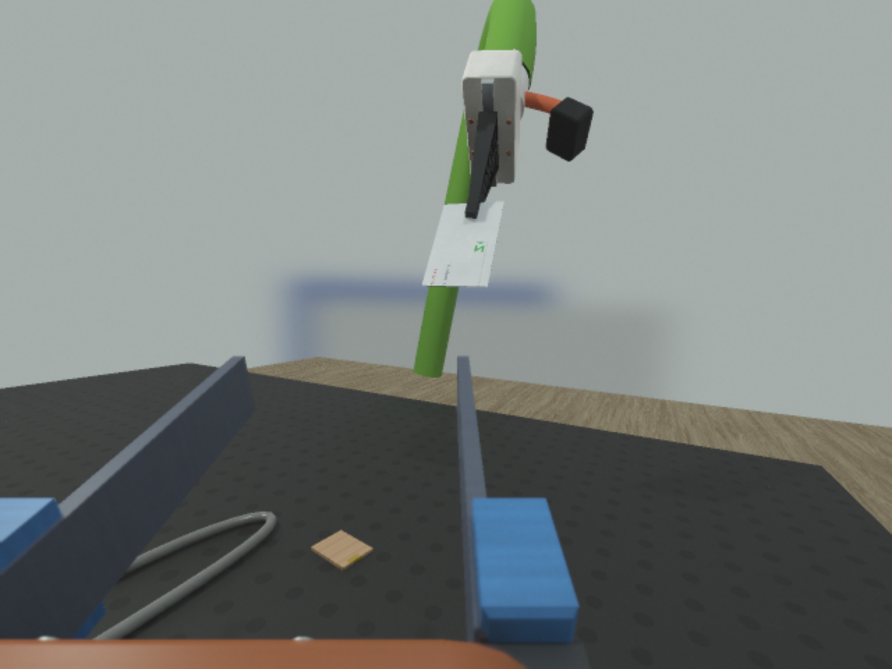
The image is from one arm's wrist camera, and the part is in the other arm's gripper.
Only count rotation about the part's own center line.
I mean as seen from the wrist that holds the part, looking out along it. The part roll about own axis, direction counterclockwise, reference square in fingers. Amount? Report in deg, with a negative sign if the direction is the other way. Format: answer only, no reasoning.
-8.8
